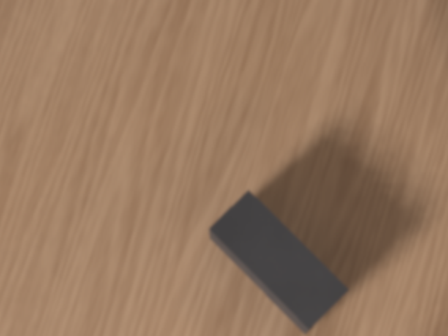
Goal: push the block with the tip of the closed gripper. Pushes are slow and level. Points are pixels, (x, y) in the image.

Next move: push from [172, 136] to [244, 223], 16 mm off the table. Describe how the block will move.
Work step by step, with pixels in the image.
In the image, it goes mostly down.
The center of mass is at [277, 263].
The push's line passes through the center of mass.
Pushing down, through the center of mass, slides it with almost no turn.
Answer: It slides along with almost no turn.
